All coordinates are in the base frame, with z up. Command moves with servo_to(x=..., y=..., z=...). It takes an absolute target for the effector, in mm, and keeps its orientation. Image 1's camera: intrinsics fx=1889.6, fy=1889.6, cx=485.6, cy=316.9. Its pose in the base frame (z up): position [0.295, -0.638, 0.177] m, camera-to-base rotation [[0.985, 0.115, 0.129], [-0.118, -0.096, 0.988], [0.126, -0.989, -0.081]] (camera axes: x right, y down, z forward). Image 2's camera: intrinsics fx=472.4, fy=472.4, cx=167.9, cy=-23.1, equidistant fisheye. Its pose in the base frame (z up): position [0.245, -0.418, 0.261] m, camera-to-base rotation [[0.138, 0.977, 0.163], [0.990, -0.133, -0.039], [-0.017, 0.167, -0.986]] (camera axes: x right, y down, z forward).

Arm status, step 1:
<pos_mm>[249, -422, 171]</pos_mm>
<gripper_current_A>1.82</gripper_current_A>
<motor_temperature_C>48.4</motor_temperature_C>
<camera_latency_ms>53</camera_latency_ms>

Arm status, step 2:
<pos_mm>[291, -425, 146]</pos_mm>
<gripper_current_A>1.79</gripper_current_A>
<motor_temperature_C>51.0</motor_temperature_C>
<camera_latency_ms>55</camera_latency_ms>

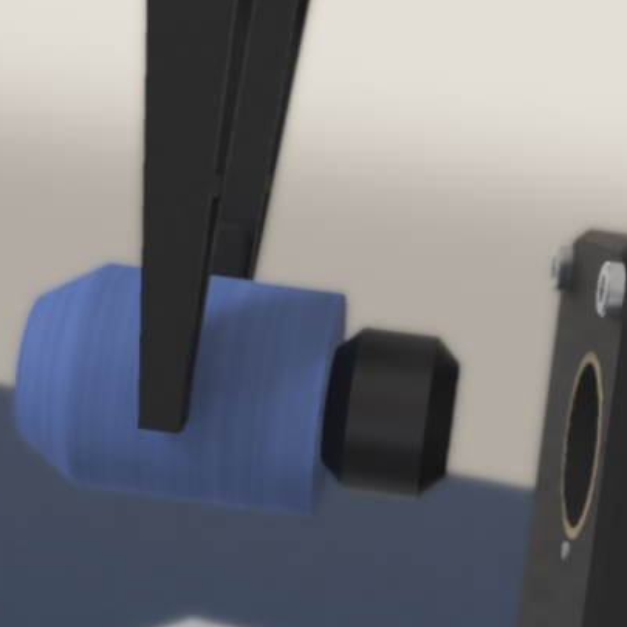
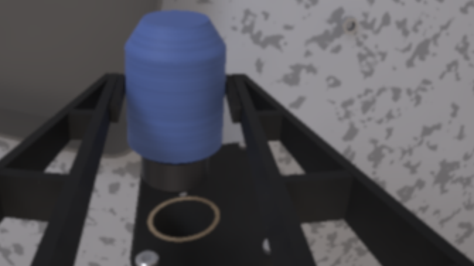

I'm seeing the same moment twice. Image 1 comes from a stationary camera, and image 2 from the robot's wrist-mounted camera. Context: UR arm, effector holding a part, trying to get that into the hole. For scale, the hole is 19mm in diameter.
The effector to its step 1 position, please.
servo_to(x=249, y=-422, z=171)
